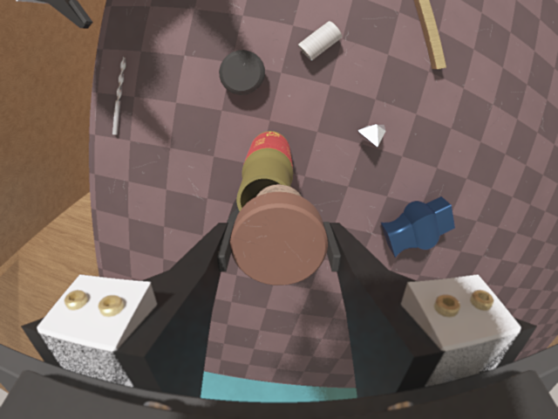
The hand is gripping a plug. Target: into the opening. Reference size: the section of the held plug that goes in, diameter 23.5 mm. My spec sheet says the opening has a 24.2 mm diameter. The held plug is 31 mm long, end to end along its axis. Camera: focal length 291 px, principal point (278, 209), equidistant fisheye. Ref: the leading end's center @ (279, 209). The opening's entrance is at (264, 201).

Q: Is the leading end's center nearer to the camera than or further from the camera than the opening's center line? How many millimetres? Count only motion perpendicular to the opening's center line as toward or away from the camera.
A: 5.9 mm nearer
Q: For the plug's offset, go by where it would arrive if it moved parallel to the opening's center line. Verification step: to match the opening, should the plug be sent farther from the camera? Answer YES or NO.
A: YES
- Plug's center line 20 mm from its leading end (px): (279, 232)
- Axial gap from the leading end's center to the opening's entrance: 20.3 mm
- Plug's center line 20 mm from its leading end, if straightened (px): (279, 232)
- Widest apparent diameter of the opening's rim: 48 px
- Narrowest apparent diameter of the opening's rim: 44 px
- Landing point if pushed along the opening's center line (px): (279, 191)
